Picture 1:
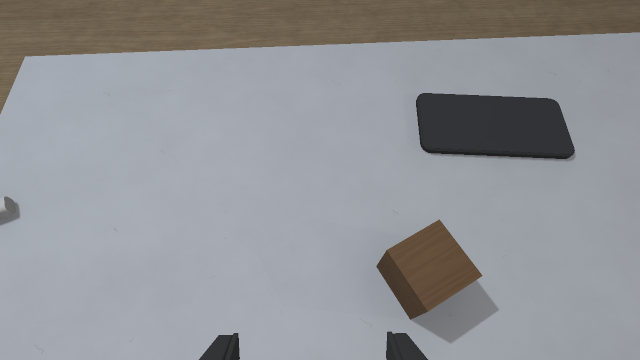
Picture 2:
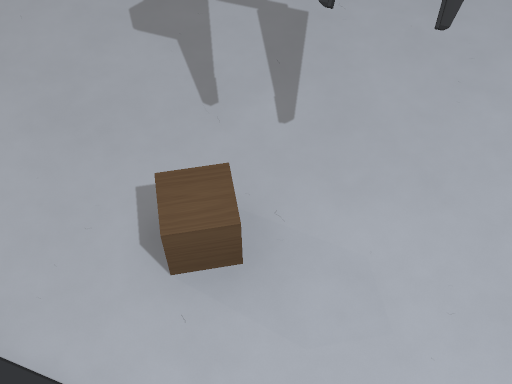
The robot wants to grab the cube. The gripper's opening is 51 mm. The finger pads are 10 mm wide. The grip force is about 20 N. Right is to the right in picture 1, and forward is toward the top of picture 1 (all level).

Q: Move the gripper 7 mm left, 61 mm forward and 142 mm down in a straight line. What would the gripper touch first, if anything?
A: Nothing
